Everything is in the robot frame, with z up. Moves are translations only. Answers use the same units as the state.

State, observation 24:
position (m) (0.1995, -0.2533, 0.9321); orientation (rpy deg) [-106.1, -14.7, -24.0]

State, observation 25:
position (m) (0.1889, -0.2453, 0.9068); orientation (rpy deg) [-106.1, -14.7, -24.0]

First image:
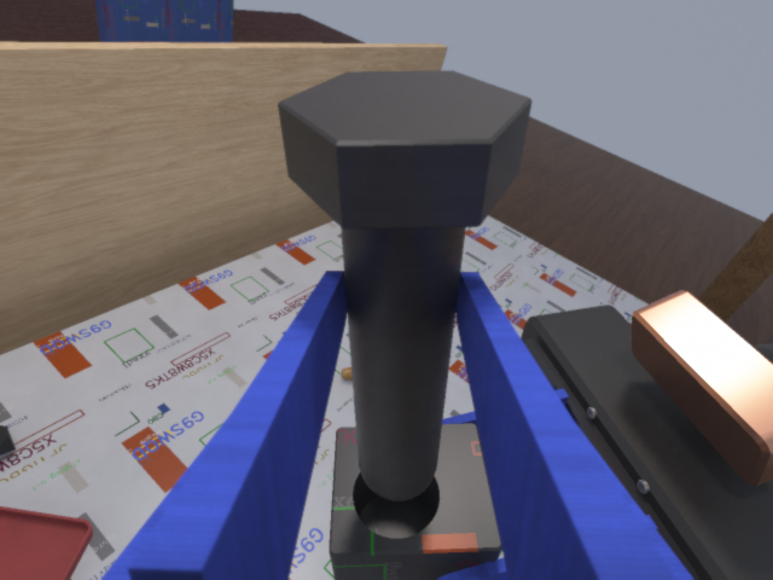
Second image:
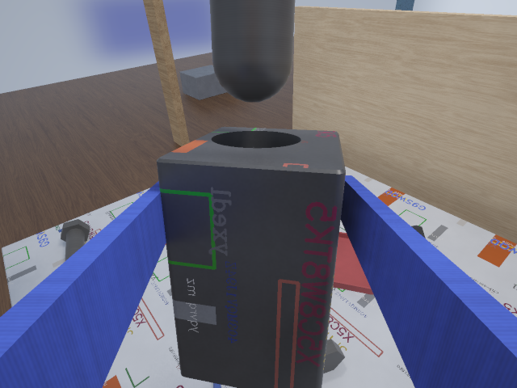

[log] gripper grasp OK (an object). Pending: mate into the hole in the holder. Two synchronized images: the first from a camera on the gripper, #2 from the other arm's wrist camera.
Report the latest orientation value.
[-106.1, -14.7, -24.0]
